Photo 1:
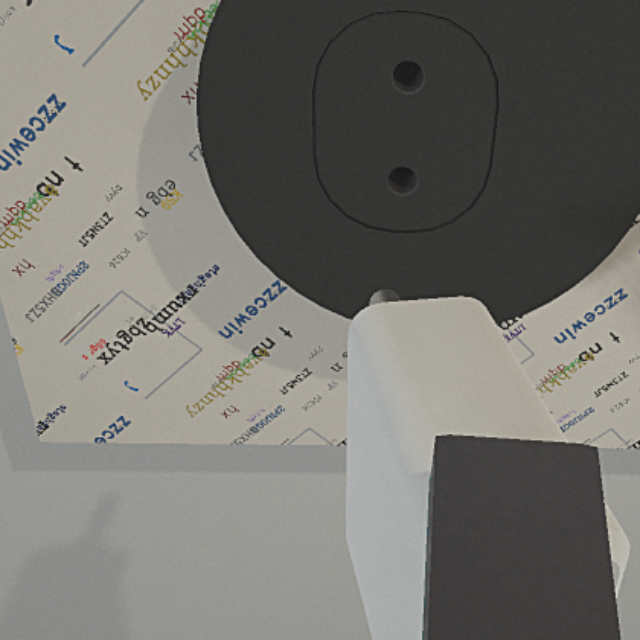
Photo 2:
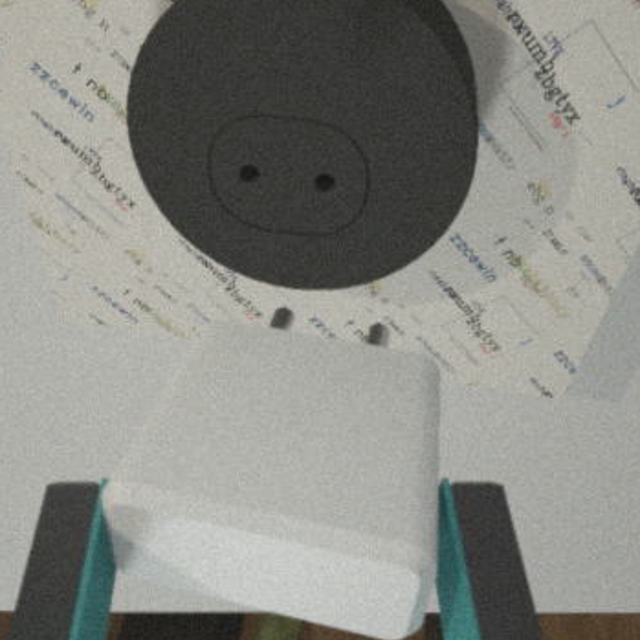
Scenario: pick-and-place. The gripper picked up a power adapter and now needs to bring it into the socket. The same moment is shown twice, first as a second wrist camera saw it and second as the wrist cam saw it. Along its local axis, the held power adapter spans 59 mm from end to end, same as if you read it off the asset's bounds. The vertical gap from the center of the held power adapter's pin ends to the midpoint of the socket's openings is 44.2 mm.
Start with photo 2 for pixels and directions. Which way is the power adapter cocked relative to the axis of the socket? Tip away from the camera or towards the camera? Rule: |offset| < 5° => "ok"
Away
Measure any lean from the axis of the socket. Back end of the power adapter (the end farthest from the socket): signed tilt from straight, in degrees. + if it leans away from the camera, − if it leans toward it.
-11.6°
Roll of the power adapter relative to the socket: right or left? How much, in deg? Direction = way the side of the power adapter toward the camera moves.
0.0°
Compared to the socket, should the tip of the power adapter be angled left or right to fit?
Left.
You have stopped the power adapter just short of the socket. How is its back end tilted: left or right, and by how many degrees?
Left, 3.7°
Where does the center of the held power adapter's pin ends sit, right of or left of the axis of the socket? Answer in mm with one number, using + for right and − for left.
+18.2
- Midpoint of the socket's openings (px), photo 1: [405, 131]
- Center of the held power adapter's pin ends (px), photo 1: [381, 356]
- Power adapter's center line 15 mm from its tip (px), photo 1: [406, 418]
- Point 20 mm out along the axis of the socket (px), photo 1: [409, 177]
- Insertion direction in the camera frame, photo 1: [-0.10, -0.60, 0.80]
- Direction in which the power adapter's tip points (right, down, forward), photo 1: [-0.30, -0.57, 0.77]
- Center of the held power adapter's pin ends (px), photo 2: [331, 323]
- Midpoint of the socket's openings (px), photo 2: [287, 179]
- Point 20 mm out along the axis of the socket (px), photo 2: [269, 225]
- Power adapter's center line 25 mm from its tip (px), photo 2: [308, 399]
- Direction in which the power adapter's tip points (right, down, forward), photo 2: [0.23, -0.51, 0.83]
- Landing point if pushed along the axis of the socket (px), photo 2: [357, 201]
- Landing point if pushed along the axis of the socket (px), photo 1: [379, 220]
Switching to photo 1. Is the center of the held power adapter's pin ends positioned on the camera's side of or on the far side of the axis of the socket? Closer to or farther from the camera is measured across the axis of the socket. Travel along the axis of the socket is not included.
Far side
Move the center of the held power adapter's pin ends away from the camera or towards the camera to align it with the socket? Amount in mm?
17.4 mm towards
